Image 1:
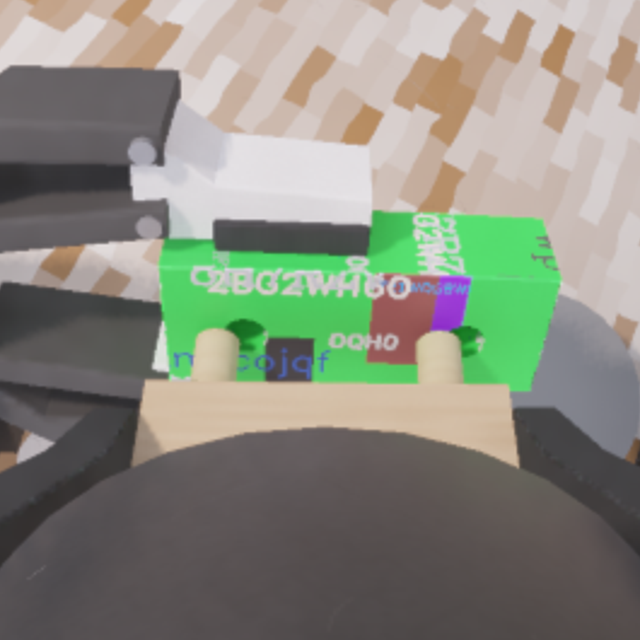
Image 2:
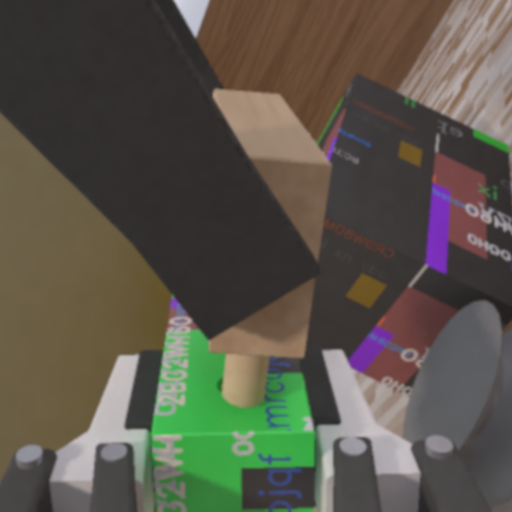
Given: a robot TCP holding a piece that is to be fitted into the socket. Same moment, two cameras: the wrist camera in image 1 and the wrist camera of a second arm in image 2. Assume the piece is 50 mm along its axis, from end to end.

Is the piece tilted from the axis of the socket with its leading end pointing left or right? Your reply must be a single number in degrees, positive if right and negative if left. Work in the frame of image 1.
1
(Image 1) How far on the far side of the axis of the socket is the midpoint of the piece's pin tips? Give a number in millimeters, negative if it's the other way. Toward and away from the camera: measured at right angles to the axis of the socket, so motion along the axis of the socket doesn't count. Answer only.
-0.4
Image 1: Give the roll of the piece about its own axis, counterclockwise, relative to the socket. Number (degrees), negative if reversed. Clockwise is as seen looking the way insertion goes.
3
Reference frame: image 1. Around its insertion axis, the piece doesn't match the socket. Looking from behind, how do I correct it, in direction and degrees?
Clockwise by 3°
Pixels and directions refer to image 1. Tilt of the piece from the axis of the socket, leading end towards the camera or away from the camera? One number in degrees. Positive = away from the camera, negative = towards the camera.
-7
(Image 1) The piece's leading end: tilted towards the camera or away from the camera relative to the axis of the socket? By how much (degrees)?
towards, 7 degrees
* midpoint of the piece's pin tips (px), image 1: (327, 341)
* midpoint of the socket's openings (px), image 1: (354, 339)
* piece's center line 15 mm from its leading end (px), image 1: (326, 409)
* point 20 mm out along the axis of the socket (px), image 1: (357, 422)
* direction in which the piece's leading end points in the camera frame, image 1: [0.03, -0.76, 0.65]
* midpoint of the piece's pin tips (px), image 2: (235, 341)
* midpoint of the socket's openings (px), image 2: (235, 334)
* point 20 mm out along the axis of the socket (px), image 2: (233, 251)
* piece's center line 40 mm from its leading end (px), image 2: (255, 165)
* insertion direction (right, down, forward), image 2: [0.03, 0.96, 0.28]
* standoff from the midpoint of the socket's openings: 0.9 mm
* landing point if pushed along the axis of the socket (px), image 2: (235, 345)
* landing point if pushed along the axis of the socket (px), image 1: (327, 338)
